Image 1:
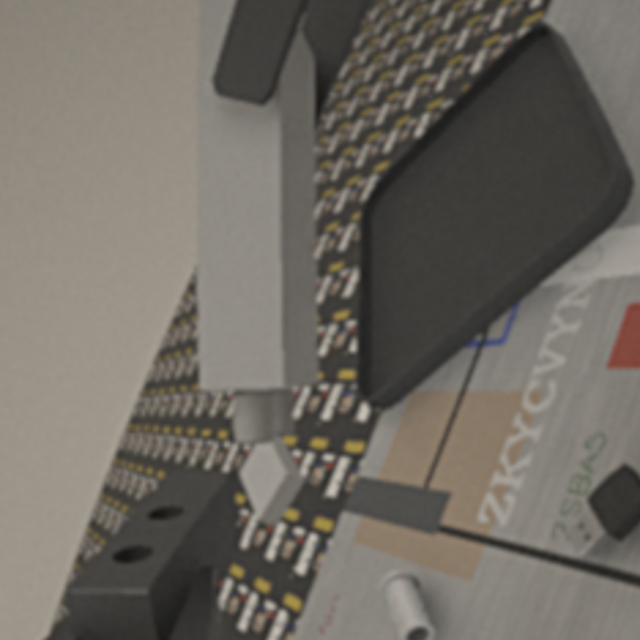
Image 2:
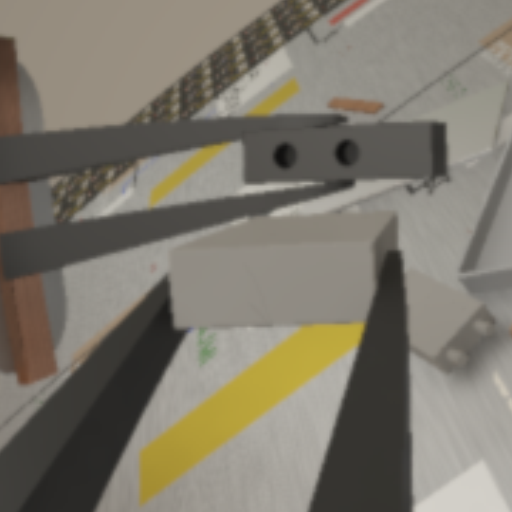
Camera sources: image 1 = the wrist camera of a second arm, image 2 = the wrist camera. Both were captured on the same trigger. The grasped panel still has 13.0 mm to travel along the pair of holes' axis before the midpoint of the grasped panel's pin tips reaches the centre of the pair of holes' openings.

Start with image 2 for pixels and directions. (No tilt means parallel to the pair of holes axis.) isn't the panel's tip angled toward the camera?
no
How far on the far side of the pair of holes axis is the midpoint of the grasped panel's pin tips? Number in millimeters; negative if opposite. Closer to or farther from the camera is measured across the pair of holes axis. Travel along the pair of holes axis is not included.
-6.3
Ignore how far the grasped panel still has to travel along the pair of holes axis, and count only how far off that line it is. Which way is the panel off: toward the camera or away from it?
Toward the camera, 6.3 mm.
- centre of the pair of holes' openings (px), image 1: (149, 532)
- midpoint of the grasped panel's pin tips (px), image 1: (266, 438)
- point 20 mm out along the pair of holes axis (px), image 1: (131, 416)
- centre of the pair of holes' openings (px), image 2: (315, 154)
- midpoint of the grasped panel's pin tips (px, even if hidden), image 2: (331, 236)
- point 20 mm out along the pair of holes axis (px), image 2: (283, 155)
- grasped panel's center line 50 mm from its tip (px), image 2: (294, 267)
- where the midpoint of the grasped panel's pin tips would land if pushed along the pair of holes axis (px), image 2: (350, 231)
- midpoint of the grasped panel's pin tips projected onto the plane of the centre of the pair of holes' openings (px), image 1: (273, 511)
